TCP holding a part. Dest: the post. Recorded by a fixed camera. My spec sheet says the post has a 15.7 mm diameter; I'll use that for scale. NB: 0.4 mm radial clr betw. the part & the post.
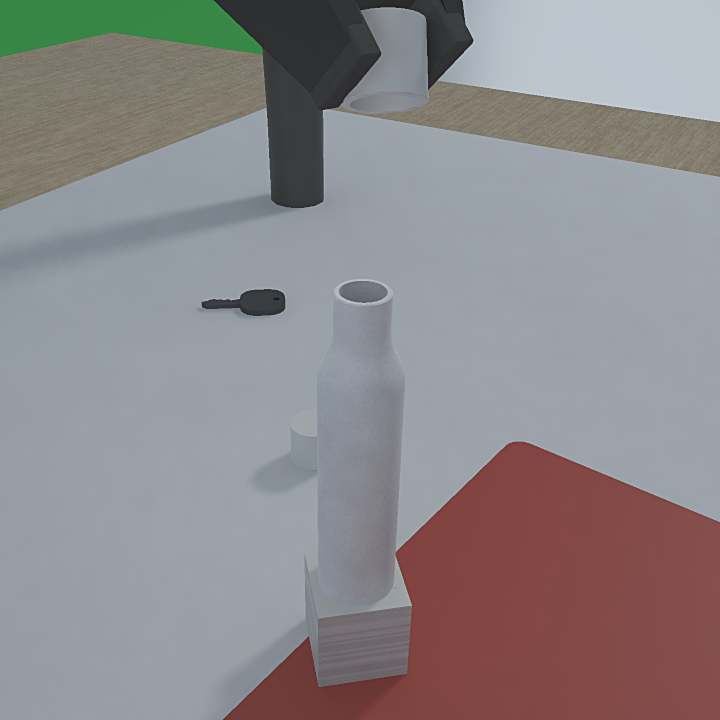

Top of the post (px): [363, 291]
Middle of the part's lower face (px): [384, 103]
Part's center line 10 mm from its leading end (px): [383, 60]
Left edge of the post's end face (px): [333, 290]
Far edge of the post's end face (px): [363, 278]
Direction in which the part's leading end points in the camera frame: [0.03, 1.00, 0.06]
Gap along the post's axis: 47.9 mm
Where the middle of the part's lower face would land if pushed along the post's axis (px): [378, 287]
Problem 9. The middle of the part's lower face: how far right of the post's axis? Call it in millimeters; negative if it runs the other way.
3.9
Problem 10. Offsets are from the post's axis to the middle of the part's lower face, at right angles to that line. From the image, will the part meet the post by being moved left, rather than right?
Yes
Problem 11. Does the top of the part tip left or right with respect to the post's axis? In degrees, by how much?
4 degrees left
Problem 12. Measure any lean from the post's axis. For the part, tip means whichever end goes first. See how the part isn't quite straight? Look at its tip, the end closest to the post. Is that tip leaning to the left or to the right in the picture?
Right
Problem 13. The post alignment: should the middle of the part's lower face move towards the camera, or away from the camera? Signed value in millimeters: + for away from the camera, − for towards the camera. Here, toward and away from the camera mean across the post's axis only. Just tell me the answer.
-2.9
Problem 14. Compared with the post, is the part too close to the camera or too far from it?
Too far
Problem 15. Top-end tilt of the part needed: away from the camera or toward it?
The top end needs tilting 28° toward the camera.
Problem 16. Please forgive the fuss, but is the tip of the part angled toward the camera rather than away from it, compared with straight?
Yes
